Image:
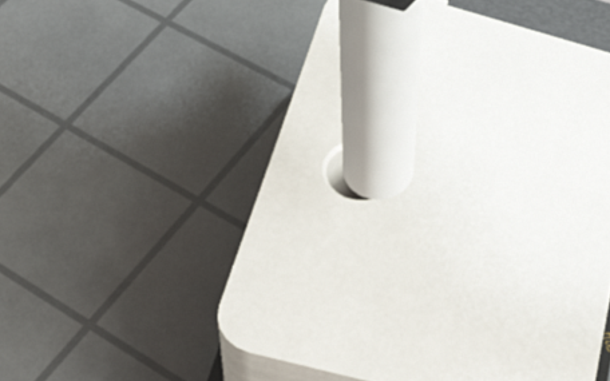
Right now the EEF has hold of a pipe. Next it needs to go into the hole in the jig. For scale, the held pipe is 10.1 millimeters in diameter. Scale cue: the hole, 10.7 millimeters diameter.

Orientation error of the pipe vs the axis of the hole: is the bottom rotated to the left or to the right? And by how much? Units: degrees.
Right, 1.0°
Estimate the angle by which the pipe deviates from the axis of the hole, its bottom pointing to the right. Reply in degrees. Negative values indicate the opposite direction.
+1.0
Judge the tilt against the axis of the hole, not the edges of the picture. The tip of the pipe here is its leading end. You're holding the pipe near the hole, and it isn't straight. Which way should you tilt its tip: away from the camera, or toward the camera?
toward
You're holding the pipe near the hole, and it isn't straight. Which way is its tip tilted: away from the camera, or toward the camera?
away
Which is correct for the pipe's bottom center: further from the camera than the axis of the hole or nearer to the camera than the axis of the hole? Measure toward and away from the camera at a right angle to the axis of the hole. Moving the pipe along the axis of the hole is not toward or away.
Nearer
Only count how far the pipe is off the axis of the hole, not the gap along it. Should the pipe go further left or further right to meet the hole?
left
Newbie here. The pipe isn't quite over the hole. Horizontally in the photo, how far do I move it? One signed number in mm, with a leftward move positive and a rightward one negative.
+2.7 mm
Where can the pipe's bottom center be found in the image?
(377, 168)
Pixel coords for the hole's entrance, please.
(359, 170)
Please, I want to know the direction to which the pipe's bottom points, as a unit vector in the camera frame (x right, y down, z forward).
[0.10, 0.50, 0.86]
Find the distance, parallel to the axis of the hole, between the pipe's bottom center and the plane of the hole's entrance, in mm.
19.8 mm
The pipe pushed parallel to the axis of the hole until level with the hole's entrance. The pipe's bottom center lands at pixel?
(374, 245)
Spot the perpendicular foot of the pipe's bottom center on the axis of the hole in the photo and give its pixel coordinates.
(362, 91)
